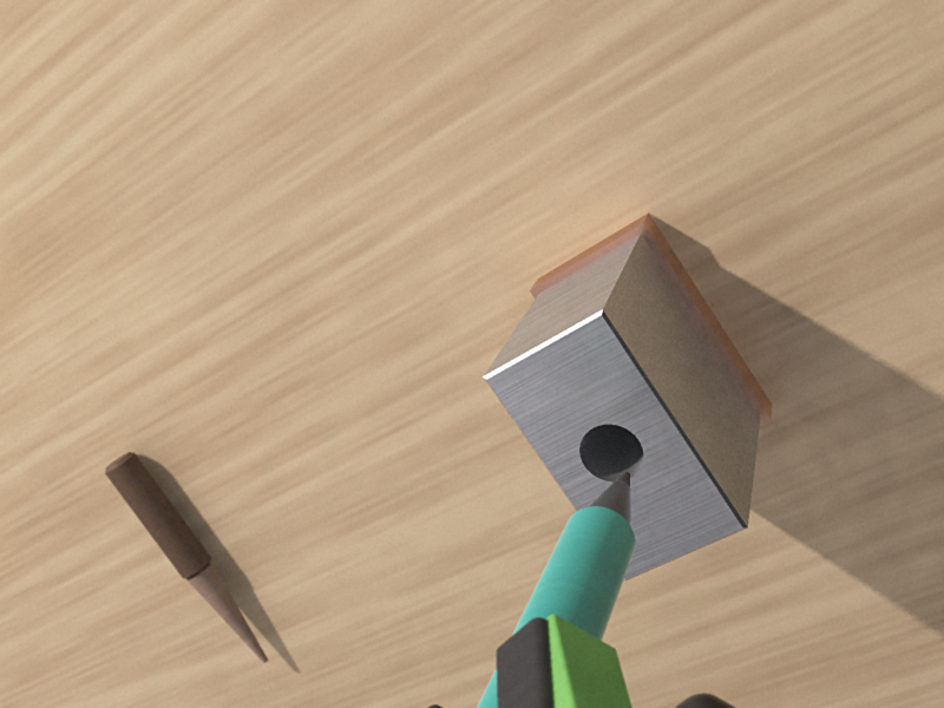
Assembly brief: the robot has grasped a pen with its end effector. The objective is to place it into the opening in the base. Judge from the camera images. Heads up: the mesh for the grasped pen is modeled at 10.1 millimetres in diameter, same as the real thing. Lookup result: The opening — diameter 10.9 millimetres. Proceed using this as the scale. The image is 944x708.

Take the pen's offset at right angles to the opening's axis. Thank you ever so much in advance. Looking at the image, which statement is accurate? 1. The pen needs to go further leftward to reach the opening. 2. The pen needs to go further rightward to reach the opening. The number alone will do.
1
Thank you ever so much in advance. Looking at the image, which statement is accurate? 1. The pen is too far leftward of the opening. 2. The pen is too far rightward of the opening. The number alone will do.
2
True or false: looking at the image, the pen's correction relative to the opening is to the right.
False
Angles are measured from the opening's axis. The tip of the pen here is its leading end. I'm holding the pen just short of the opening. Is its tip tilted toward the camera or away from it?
Away from the camera.
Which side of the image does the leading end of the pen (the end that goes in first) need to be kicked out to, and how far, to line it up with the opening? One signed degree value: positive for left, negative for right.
2°
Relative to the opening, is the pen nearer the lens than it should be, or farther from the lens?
Nearer
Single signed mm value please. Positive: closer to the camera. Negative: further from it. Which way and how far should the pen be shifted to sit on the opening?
-3.9
